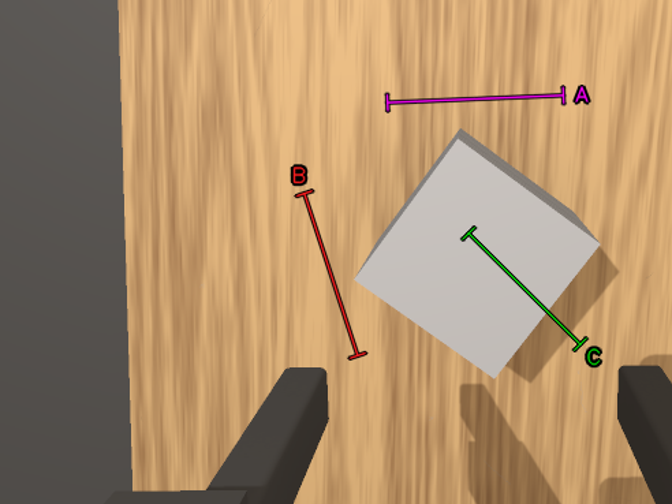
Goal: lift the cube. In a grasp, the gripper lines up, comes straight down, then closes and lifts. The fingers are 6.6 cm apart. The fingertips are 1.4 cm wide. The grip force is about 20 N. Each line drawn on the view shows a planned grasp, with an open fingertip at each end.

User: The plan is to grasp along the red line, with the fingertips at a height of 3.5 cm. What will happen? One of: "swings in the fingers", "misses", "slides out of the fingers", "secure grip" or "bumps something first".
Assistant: misses
